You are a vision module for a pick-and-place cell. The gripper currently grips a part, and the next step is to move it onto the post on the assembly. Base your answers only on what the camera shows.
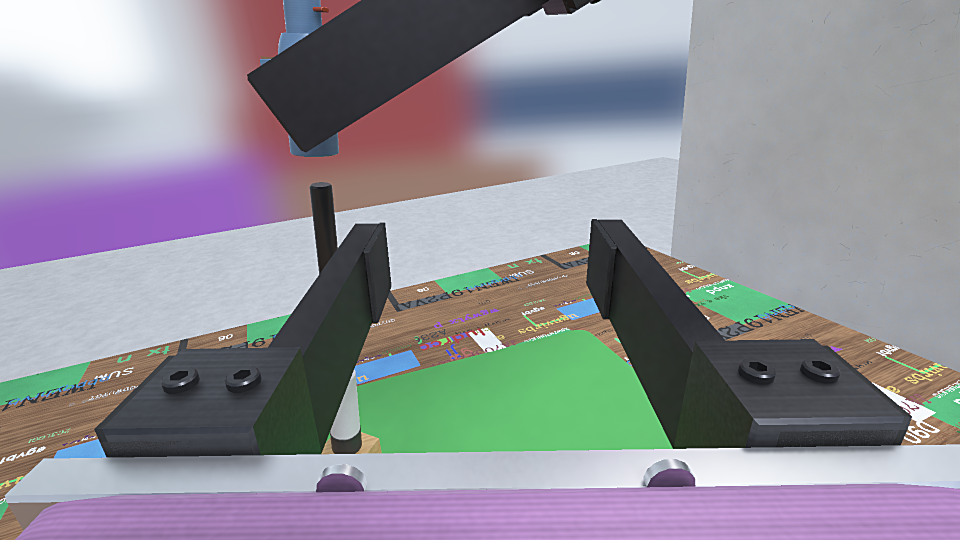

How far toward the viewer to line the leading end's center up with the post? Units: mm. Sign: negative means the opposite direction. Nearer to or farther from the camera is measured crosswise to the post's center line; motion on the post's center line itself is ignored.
-3.5
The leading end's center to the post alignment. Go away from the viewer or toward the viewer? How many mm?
3.5 mm away
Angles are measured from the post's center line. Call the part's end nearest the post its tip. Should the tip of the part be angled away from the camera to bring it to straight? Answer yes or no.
yes
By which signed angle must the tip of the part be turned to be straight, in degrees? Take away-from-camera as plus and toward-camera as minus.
+2°
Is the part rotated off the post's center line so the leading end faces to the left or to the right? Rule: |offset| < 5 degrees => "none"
none
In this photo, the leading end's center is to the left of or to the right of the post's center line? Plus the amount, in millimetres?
0.6 mm left
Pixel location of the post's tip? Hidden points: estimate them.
[320, 184]
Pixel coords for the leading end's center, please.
[315, 153]
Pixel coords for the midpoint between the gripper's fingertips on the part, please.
[288, 106]
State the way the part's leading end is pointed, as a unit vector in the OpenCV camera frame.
[-0.04, 0.92, 0.39]
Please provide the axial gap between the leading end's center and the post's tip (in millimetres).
9.4
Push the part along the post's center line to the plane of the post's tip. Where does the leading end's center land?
[318, 187]
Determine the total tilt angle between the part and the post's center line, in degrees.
2
